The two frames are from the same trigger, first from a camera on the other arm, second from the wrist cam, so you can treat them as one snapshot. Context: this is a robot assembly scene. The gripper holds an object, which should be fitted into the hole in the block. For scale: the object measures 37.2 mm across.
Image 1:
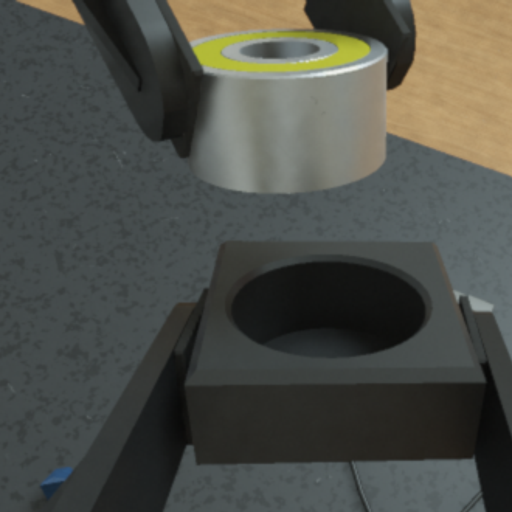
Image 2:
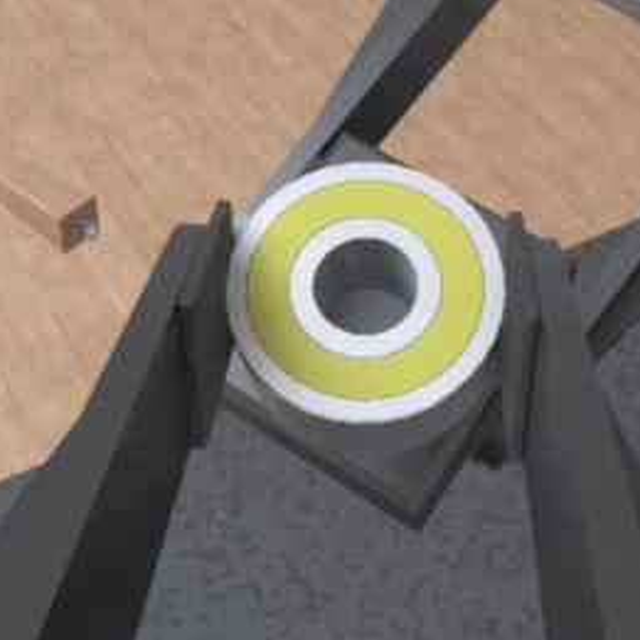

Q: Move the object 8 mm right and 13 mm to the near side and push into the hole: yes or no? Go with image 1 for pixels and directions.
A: No. Swing the object's tail end 3° right, pivoting on its leading end. Then make that move, and slide it straight in.
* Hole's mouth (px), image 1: [329, 299]
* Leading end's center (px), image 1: [288, 154]
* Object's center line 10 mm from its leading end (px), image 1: [283, 100]
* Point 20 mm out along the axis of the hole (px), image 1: [329, 201]
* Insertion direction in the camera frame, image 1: [-0.04, 0.81, 0.58]
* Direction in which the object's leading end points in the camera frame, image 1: [0.01, 0.80, 0.60]
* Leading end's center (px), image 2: [369, 333]
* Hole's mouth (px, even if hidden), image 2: [386, 299]
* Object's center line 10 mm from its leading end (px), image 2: [367, 308]
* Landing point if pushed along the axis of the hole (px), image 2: [381, 382]
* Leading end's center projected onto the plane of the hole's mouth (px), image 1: [291, 268]
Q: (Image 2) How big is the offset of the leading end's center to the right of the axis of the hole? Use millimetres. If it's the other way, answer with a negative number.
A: -4
